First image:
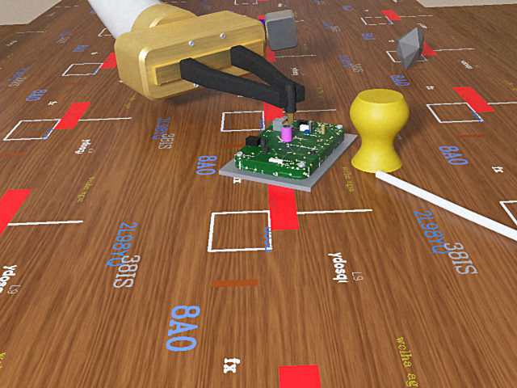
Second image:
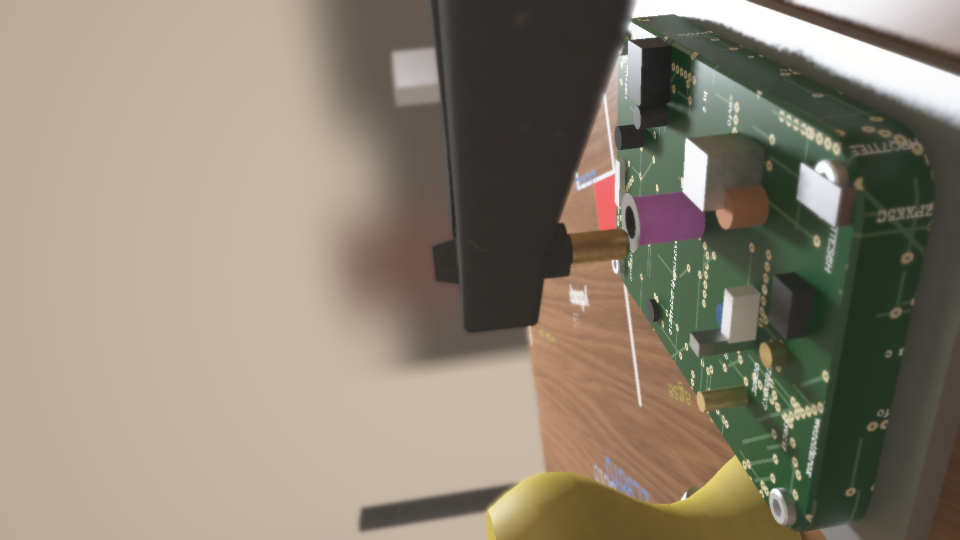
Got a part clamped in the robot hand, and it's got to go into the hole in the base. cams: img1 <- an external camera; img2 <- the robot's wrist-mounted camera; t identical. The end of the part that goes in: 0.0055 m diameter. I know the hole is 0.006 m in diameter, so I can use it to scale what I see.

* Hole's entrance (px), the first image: (286, 126)
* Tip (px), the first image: (290, 123)
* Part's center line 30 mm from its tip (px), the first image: (289, 88)
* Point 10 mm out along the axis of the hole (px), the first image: (286, 114)
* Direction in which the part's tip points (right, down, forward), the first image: [0.06, 0.86, 0.50]
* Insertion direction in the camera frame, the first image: [0.04, 0.88, 0.47]
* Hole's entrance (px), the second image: (630, 222)
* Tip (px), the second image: (627, 242)
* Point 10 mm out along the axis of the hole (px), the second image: (575, 229)
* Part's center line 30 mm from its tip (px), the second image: (457, 261)
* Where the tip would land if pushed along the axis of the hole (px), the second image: (635, 241)
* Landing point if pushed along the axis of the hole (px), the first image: (290, 125)
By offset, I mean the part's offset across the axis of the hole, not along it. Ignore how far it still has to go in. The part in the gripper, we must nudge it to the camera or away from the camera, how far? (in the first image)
To the camera, 1.5 mm.
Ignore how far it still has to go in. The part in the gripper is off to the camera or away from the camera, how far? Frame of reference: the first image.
Away from the camera, 1.5 mm.
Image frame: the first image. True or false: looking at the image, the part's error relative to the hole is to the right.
True
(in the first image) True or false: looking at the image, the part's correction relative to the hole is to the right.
False
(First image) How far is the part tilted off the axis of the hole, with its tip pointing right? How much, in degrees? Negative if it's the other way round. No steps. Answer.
1
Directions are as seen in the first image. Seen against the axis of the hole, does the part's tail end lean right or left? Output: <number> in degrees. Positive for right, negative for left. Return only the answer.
-1
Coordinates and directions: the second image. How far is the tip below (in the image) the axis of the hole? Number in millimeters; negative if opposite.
3.5
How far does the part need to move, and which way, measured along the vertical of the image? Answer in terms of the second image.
3.5 mm toward the top
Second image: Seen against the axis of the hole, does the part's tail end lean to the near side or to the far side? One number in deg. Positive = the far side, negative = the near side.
2
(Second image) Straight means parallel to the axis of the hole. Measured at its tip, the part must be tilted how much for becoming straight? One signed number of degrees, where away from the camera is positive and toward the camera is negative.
+2°
